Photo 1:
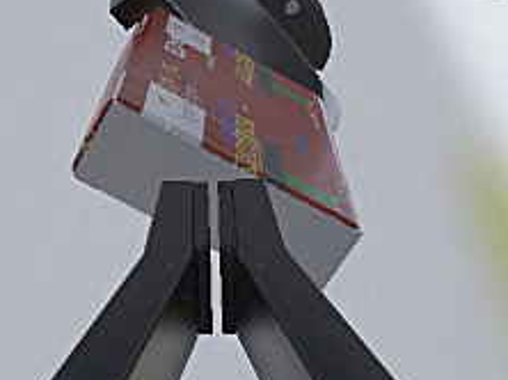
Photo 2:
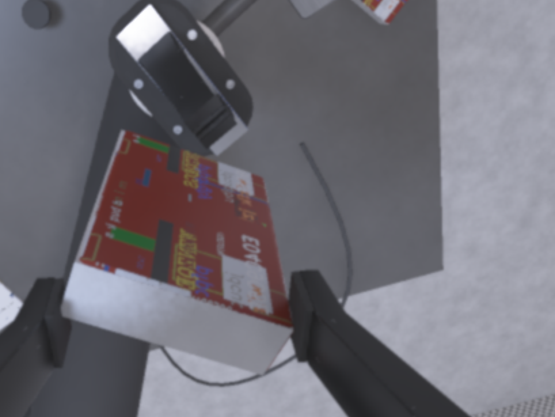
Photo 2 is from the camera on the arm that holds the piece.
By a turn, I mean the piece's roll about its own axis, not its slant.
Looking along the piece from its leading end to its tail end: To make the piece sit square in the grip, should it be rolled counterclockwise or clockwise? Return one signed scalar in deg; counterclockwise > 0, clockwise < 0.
-21
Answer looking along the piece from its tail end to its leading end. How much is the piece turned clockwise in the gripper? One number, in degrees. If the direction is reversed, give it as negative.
+21
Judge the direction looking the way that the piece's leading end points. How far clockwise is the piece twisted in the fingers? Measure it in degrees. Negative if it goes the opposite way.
+21
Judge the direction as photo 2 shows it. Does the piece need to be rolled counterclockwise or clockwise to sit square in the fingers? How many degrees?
Counterclockwise, 21 degrees
